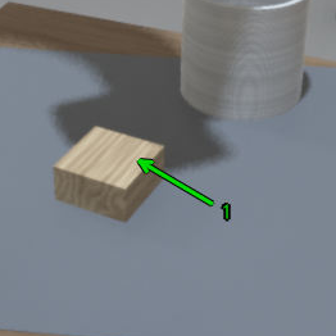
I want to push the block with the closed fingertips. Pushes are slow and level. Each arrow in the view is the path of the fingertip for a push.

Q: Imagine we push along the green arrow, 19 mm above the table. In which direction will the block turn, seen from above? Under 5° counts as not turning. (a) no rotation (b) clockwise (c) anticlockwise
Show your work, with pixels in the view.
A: The push goes from (211, 203) to (140, 161).
In the view, it goes mostly left.
The center of mass is at (110, 172). Projected to the push's height, it's at (109, 162).
The push's line passes above the center of mass.
Pushing left, above the center of mass, turns it counterclockwise.
Answer: c
